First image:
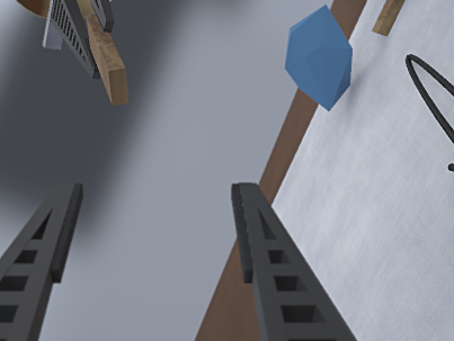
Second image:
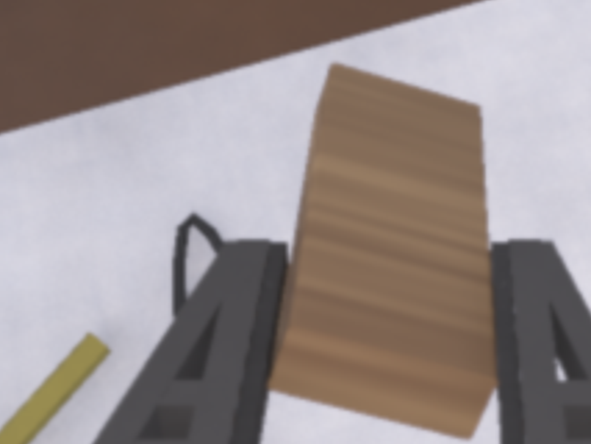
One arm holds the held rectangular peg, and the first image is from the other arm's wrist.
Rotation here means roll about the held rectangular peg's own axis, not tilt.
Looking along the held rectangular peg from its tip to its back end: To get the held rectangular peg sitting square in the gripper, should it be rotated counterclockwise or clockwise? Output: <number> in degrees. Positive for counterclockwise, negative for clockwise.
-19
